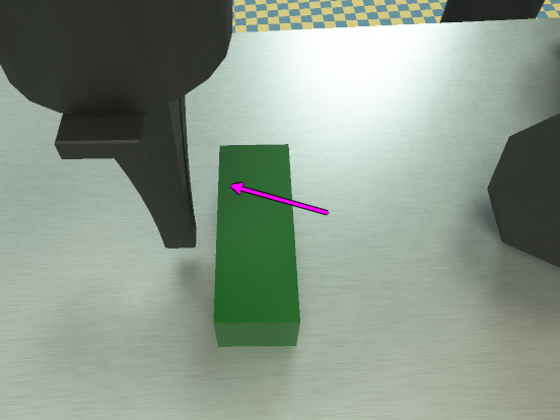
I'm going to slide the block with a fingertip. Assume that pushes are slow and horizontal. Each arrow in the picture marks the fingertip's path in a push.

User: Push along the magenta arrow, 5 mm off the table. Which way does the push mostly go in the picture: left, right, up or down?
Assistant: left

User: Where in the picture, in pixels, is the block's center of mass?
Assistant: (255, 239)

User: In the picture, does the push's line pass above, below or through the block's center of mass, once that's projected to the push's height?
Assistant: Above it

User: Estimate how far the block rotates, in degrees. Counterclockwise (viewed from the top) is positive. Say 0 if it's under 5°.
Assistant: 35
